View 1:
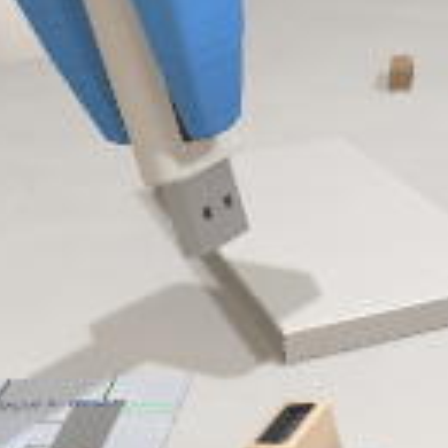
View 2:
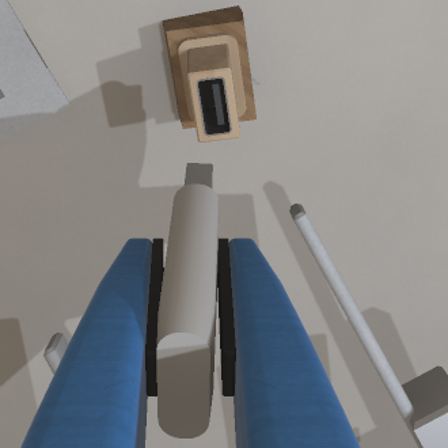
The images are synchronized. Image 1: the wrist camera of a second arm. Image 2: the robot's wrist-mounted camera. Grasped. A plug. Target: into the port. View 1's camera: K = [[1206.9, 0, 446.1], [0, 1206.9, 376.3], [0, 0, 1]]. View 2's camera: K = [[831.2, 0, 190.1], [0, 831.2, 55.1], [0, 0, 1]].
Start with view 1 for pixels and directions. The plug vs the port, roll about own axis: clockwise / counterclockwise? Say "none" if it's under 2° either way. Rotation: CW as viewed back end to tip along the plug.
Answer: Clockwise

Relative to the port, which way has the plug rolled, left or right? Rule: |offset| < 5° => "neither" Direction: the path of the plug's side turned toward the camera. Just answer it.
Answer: Left

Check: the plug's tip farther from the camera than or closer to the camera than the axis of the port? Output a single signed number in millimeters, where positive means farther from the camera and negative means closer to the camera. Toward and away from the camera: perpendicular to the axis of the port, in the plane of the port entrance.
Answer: 1.9

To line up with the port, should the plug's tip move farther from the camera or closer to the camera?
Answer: Closer

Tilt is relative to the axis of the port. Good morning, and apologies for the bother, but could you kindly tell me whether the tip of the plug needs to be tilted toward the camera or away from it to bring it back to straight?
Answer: Away

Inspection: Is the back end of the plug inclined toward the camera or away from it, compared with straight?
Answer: The back end is inclined 3° away from the camera.
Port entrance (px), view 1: (286, 422)
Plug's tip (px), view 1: (217, 243)
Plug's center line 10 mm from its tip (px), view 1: (197, 181)
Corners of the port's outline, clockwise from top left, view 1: (287, 404), (315, 403), (284, 442), (255, 442)
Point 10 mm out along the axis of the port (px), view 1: (271, 368)
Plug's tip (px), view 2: (199, 192)
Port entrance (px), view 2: (214, 106)
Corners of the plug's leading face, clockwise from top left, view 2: (186, 162), (212, 162), (212, 222), (186, 221)
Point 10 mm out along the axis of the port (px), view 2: (215, 130)
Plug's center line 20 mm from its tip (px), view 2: (193, 263)
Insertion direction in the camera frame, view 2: [0.00, -0.41, 0.91]
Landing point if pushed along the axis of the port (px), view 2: (198, 108)
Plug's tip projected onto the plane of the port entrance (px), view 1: (268, 422)
